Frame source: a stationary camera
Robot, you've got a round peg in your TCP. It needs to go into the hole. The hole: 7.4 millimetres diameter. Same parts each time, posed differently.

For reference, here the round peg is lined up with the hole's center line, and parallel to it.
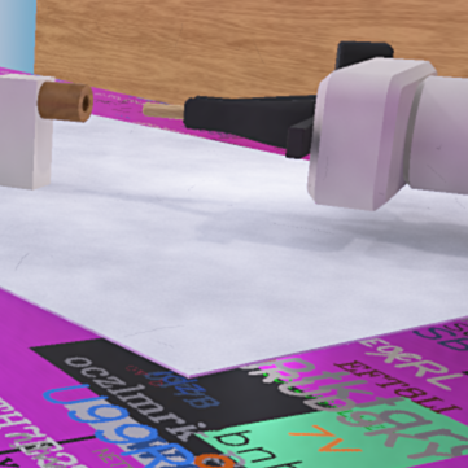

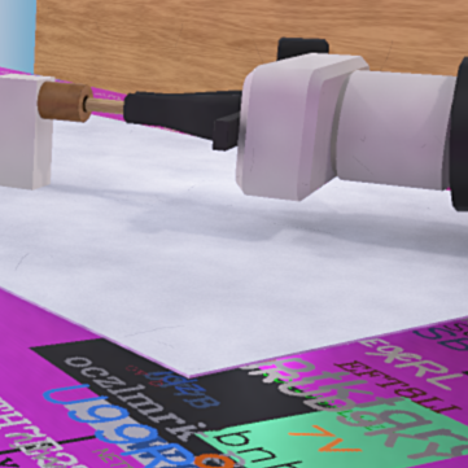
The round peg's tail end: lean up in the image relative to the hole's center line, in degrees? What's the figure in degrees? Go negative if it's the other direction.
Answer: -0.6
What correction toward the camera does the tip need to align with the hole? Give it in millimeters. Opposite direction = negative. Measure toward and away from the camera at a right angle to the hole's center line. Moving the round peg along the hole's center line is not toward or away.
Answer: 0
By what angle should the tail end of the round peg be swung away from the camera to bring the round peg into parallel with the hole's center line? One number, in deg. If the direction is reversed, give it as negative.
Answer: 0.1
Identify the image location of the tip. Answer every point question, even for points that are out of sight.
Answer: (86, 104)
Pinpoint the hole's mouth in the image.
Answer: (86, 103)
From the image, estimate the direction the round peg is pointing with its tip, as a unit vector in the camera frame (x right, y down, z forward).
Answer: [-0.88, -0.18, 0.44]

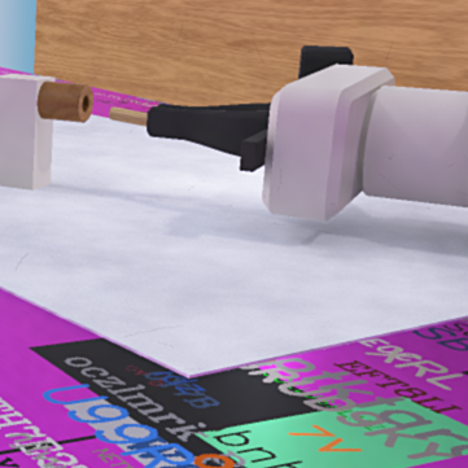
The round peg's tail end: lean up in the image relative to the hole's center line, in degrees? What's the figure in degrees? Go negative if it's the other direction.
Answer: -5.2
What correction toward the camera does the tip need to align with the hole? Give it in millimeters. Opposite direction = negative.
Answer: 3
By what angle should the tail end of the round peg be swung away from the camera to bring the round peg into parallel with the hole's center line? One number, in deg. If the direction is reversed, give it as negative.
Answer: 1.6
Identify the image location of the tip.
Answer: (110, 112)
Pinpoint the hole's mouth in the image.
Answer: (86, 103)
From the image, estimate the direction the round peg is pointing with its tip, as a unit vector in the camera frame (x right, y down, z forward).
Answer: [-0.85, -0.26, 0.45]

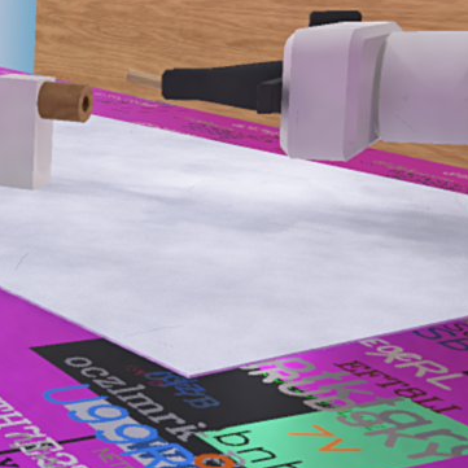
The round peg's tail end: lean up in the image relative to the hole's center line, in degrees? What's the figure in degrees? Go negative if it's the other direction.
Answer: -9.1
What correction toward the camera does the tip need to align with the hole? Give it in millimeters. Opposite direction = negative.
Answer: 19
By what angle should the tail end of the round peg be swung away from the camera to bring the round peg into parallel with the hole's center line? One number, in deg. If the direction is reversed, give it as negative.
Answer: 4.7
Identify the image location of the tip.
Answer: (127, 74)
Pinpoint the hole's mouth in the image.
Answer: (86, 103)
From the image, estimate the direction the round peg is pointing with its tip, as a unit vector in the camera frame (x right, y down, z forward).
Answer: [-0.81, -0.33, 0.47]

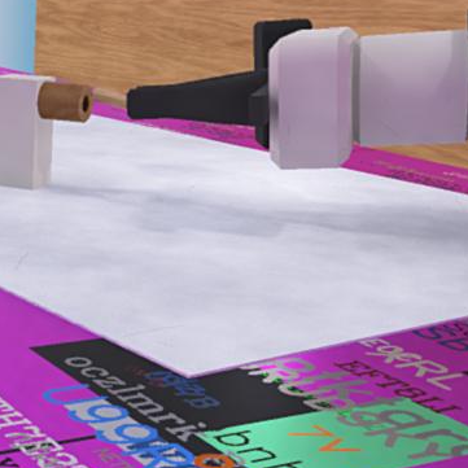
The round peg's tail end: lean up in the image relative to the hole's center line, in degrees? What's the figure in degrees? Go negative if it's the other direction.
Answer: -8.7
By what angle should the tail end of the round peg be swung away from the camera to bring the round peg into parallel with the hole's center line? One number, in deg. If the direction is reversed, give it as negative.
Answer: 9.2
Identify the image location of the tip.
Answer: (94, 93)
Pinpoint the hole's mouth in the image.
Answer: (86, 103)
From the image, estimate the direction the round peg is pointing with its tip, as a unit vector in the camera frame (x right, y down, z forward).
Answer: [-0.77, -0.33, 0.54]

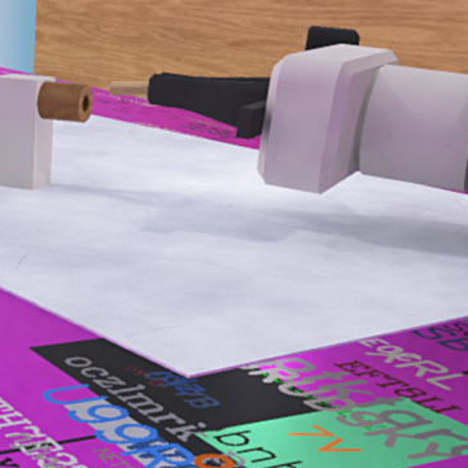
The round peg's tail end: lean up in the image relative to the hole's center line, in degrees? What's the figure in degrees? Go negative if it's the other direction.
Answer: 3.6
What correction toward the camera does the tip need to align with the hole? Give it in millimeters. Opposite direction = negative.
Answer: 2
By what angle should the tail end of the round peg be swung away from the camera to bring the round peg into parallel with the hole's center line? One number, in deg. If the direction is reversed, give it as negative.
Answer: -0.8
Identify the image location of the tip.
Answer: (110, 88)
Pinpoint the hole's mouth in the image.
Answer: (86, 103)
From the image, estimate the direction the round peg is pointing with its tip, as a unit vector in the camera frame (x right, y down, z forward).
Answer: [-0.89, -0.11, 0.44]

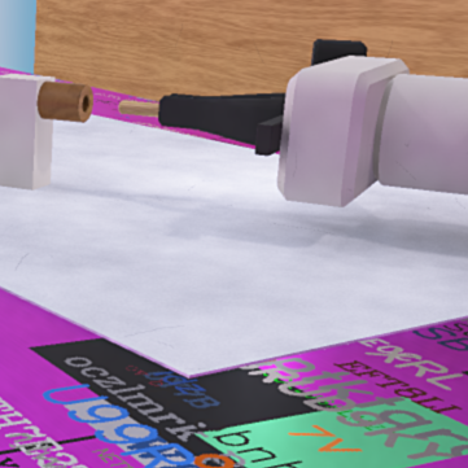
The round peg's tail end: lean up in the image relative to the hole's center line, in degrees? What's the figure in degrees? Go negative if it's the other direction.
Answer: 0.0
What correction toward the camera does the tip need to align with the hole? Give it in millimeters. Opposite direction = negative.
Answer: 0
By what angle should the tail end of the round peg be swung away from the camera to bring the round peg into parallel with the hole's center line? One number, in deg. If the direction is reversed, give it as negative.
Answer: 0.0
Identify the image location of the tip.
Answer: (120, 106)
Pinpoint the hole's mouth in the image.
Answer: (86, 103)
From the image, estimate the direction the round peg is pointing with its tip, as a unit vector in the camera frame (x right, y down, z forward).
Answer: [-0.88, -0.17, 0.44]

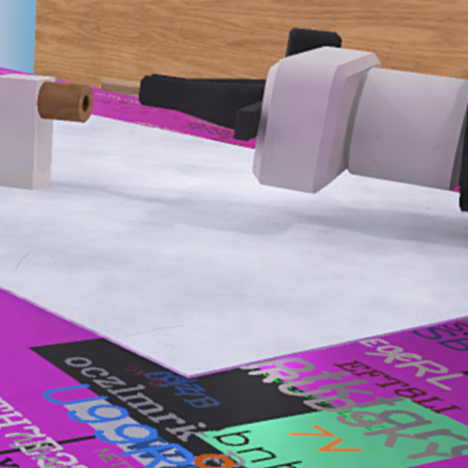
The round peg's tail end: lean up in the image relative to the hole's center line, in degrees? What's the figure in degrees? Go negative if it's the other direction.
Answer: -3.5
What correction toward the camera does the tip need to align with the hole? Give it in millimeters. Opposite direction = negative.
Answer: 9
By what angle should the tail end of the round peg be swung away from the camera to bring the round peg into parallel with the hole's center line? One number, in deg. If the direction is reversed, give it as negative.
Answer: -2.4
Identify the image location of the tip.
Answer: (101, 83)
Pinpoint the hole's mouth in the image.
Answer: (86, 103)
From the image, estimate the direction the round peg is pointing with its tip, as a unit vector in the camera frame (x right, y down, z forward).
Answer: [-0.89, -0.22, 0.39]
